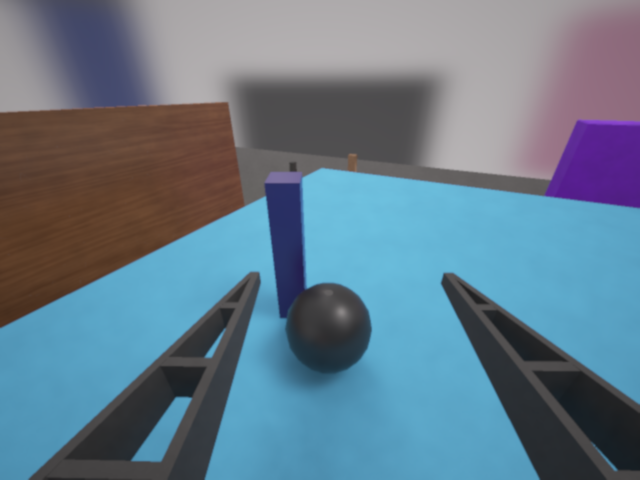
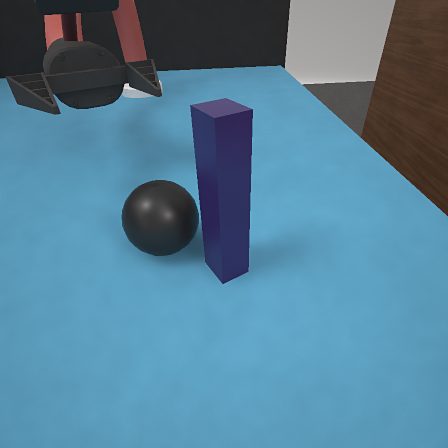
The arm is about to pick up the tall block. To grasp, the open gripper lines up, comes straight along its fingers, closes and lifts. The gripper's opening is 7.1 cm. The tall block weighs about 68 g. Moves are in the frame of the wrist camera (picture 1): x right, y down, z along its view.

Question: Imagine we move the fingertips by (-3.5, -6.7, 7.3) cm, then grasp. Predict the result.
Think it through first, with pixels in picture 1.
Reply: Open fingertips: (232, 162) and (338, 161)
Their height above the table: 13.2 cm
Way in: clear.
Between the pads: nothing. They close 0.8 cm to the side of it.
Answer: The fingers miss it, and close on air.
